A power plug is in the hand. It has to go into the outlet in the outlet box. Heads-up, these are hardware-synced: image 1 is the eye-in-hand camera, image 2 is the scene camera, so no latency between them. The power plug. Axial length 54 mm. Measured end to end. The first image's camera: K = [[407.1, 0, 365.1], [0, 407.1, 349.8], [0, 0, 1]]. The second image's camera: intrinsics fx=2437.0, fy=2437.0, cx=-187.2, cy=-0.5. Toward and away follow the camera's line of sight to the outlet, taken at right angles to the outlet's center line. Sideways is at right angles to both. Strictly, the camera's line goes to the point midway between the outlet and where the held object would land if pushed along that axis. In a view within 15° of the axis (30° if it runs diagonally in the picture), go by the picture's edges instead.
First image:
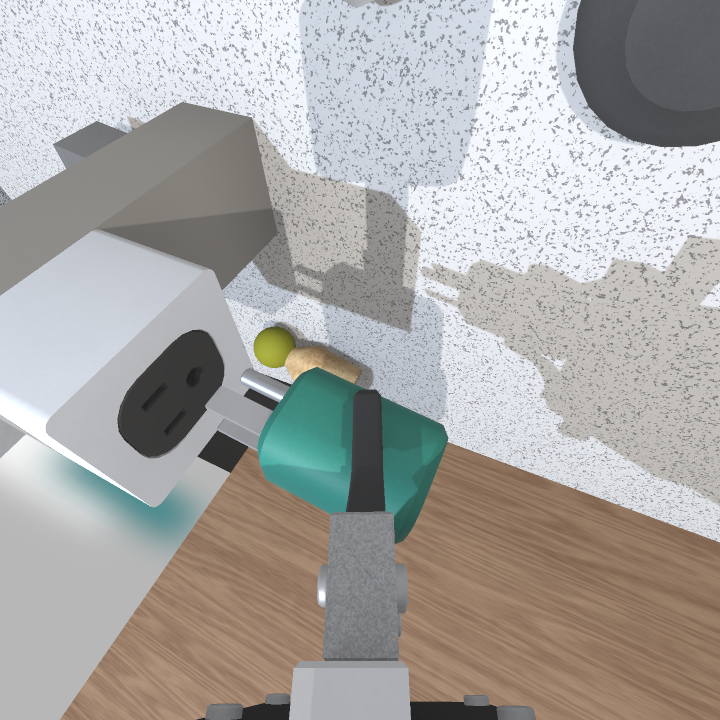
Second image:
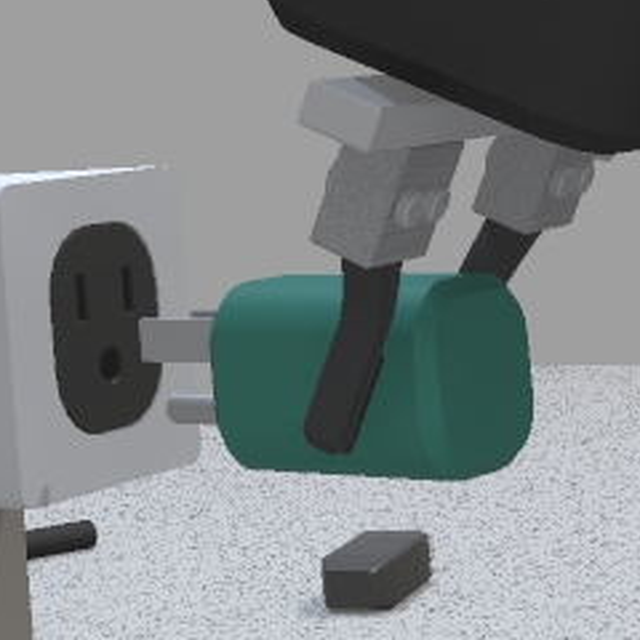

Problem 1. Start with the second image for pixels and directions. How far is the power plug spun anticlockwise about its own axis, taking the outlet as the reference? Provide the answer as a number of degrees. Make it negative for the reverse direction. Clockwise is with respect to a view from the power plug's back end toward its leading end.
0
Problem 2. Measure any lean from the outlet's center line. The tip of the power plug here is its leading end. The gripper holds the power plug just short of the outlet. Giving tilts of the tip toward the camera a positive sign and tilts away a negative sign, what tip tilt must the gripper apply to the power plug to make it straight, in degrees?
+5°
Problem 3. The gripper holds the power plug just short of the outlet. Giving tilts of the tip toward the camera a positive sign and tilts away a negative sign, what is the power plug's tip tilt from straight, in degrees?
-5°
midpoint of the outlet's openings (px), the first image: [179, 394]
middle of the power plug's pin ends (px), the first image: [231, 392]
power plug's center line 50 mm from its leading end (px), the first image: [408, 481]
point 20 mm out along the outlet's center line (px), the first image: [243, 424]
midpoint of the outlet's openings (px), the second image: [108, 326]
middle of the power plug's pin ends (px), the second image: [170, 368]
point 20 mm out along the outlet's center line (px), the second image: [218, 326]
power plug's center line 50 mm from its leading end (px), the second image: [459, 375]
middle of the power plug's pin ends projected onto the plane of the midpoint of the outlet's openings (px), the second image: [108, 368]
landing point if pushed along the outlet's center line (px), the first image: [196, 377]
